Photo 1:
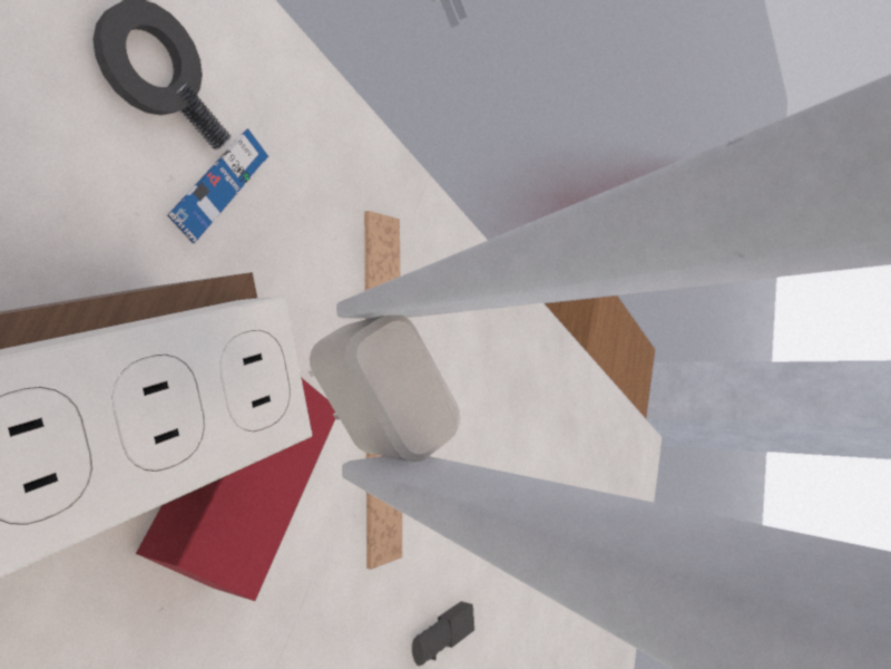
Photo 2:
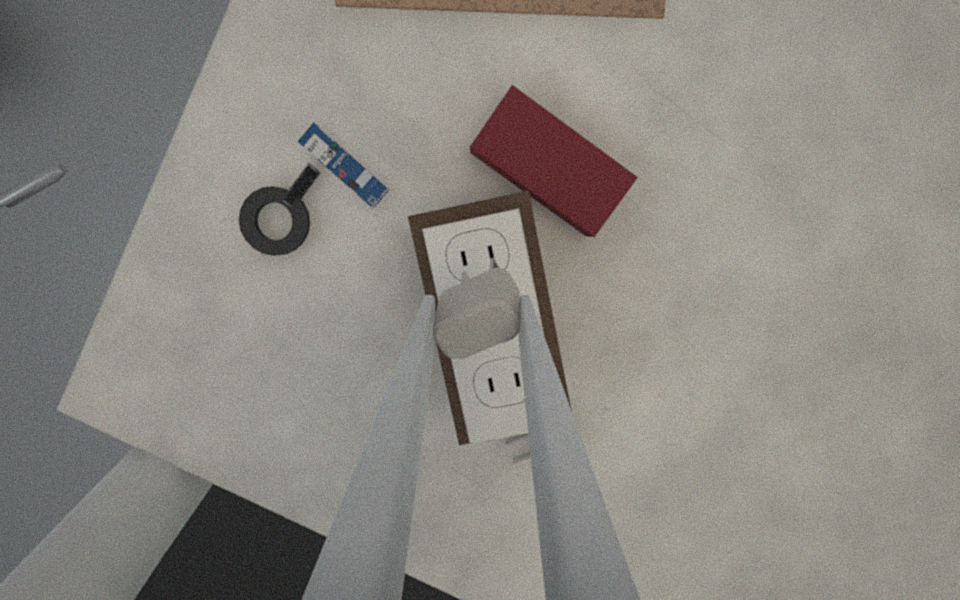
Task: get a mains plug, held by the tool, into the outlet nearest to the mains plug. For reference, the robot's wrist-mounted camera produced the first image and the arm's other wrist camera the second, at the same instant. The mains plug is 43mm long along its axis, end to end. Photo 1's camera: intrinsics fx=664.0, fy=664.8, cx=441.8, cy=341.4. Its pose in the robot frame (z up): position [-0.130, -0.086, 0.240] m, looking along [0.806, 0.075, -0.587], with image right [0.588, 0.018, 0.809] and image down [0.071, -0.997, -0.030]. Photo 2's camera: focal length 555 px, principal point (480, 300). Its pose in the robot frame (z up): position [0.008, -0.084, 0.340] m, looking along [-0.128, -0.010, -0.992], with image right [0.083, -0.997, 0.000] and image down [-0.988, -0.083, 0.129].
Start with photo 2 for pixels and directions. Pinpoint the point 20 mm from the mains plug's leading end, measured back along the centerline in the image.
(479, 296)
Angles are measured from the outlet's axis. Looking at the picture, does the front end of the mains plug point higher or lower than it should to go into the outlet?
higher
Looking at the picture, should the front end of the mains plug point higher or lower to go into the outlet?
lower
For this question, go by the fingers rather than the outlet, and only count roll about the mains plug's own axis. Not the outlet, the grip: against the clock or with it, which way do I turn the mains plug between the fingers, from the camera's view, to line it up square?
with
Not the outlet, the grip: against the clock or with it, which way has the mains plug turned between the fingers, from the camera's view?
against
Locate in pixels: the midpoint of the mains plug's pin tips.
(481, 270)
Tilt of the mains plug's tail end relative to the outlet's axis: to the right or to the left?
Left
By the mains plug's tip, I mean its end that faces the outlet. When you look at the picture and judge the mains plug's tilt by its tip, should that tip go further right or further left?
The tip should go further left.
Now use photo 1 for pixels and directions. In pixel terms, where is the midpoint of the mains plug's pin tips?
(331, 389)
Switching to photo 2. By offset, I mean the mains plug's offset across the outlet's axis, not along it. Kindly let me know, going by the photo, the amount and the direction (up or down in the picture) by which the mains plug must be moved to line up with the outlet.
Up, 4.4 mm
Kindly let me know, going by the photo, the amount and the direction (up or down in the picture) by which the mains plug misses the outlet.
Down, 4.4 mm
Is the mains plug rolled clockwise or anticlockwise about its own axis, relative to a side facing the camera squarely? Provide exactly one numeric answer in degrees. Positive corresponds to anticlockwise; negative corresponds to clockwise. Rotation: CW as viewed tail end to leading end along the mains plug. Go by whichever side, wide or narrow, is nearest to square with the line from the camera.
33
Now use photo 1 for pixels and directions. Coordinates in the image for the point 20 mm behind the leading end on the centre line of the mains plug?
(362, 388)
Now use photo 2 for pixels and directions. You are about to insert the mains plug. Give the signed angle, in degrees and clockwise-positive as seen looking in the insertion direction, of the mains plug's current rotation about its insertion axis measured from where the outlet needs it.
-16°
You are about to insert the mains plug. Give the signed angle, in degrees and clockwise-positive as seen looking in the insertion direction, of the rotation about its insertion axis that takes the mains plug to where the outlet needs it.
+16°
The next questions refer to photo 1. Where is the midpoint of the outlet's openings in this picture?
(256, 380)
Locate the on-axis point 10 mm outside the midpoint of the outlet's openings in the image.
(279, 380)
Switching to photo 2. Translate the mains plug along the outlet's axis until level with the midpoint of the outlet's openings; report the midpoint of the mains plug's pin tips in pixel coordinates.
(481, 265)
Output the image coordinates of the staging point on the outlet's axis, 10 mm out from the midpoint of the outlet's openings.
(477, 256)
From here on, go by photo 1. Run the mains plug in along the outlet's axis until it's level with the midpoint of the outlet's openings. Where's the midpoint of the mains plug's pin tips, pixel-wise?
(244, 387)
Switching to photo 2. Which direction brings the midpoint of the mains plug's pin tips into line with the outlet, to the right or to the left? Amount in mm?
1.8 mm left
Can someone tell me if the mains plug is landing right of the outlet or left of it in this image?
It's landing right of it.
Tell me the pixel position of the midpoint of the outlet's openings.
(477, 255)
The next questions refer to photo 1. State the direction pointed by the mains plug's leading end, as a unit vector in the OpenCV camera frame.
[-0.50, 0.07, 0.86]
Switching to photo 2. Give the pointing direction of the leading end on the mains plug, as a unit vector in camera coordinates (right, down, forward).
[0.05, -0.52, 0.85]
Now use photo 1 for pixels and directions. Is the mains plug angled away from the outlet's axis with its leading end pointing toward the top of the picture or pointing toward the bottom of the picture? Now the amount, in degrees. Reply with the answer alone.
1 deg down
